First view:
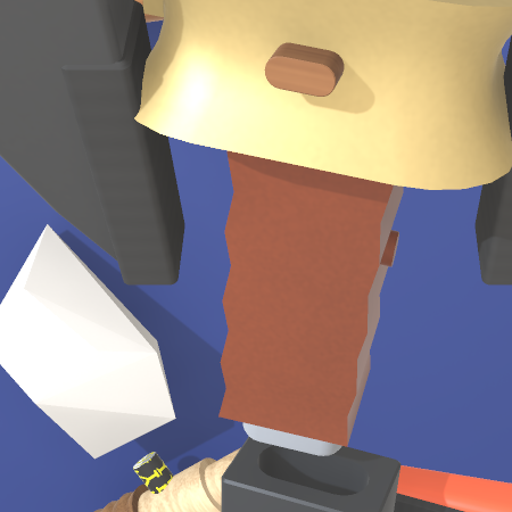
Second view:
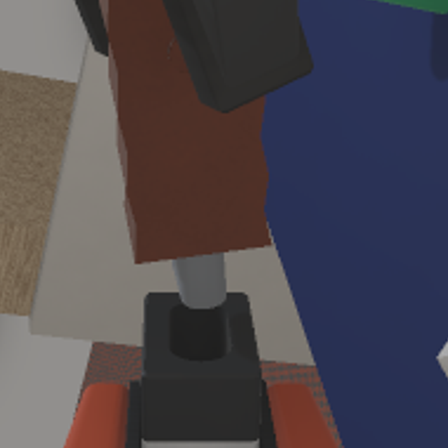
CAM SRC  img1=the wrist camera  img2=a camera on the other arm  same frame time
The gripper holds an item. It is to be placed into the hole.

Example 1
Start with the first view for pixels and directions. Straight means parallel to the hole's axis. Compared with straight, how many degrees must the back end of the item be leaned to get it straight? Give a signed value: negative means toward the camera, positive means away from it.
+6°
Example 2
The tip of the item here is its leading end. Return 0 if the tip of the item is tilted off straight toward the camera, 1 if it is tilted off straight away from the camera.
1
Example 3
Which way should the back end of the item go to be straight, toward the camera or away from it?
Away from the camera, by 6°.
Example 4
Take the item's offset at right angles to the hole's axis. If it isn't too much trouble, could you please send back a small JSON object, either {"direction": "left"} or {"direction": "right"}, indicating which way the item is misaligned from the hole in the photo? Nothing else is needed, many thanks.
{"direction": "left"}
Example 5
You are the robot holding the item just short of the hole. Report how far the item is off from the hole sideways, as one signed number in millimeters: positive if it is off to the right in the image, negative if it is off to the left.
-3 mm
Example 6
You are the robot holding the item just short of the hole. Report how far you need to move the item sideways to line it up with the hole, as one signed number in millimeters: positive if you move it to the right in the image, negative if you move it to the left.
+3 mm
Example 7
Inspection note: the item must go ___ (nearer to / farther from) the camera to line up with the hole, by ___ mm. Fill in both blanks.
Nearer to, 1 mm
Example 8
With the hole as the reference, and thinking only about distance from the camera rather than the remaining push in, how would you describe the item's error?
Further from the camera than the target
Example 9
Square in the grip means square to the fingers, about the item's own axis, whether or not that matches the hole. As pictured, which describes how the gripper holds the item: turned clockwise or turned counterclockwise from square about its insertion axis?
It's held turned clockwise from square.
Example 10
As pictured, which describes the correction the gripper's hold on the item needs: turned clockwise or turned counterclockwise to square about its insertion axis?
It needs to be turned counterclockwise.
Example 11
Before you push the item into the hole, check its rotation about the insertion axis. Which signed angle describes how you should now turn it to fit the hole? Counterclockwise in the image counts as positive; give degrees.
-6°
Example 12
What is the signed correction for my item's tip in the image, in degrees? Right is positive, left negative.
2°
